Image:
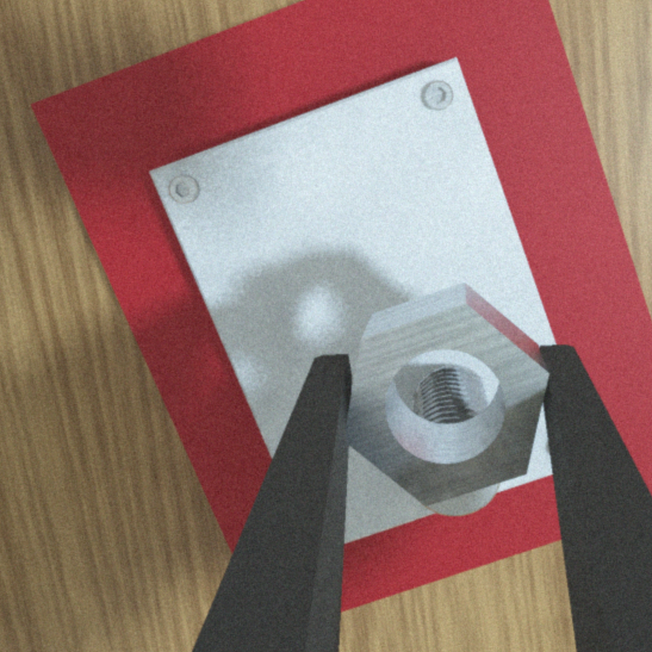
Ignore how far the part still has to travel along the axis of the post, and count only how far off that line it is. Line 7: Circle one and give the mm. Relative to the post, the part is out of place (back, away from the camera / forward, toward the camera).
Forward, toward the camera, 17.0 mm

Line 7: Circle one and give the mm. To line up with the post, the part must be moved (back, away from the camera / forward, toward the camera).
Back, away from the camera, 17.0 mm

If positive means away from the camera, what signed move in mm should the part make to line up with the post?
+17.0 mm

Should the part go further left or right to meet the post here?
right

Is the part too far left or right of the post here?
left

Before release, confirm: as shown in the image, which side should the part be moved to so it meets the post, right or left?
Right
